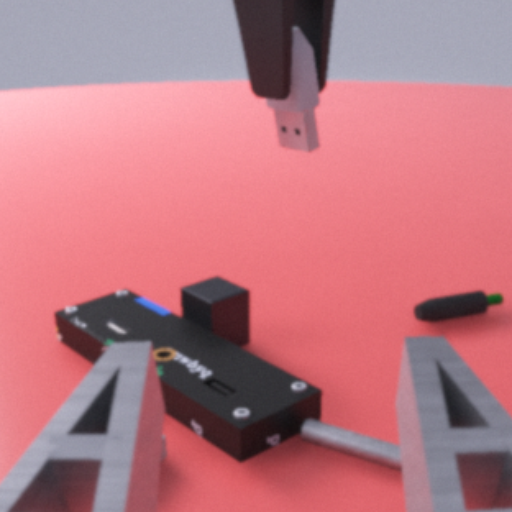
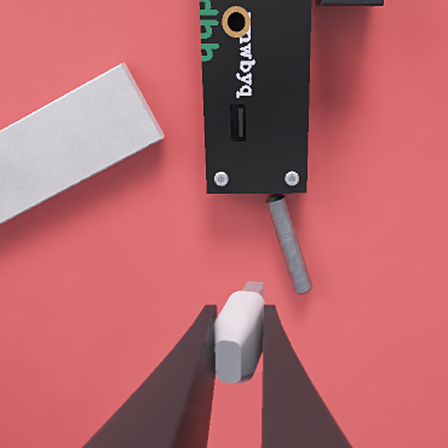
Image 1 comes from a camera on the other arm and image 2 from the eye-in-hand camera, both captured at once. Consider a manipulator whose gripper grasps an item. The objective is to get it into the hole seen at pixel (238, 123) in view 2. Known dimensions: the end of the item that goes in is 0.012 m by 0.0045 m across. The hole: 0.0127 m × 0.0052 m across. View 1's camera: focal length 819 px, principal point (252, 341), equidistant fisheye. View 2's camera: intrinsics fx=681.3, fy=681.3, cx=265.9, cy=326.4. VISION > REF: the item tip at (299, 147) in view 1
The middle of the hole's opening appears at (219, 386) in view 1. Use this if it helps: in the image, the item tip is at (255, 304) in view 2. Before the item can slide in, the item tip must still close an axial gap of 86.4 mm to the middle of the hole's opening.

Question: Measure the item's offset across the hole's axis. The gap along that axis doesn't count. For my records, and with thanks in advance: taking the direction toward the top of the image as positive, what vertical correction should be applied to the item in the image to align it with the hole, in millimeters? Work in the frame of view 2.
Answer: +31 mm
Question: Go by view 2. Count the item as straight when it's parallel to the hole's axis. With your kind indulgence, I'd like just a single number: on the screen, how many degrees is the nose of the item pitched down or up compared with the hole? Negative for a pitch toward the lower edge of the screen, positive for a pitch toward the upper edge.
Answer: -1.7°
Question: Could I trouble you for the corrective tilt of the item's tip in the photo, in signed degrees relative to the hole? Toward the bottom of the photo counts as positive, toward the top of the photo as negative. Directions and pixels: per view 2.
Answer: -1.7°
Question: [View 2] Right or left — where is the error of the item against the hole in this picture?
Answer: Right
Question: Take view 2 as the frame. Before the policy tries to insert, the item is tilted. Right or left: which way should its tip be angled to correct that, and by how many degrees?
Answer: Left, 10.2 degrees
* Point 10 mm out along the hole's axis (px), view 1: (218, 360)
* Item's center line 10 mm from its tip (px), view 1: (294, 113)
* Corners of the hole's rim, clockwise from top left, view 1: (201, 382), (213, 377), (237, 391), (225, 396)
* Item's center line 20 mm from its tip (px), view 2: (240, 335)
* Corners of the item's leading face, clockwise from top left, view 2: (246, 280), (264, 281), (264, 326), (247, 325)
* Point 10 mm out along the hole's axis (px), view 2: (237, 127)
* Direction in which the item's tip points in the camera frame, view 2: [0.16, -0.39, 0.91]
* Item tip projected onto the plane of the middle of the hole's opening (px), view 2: (254, 211)
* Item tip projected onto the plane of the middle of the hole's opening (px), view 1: (295, 417)
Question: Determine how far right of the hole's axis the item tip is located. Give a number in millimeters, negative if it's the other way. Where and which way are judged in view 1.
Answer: 25
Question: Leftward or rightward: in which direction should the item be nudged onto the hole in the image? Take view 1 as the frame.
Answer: Leftward
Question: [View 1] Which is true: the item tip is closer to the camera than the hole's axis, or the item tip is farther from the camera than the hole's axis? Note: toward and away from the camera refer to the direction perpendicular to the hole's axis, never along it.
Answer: Closer
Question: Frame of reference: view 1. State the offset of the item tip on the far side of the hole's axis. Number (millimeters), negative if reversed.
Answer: -20
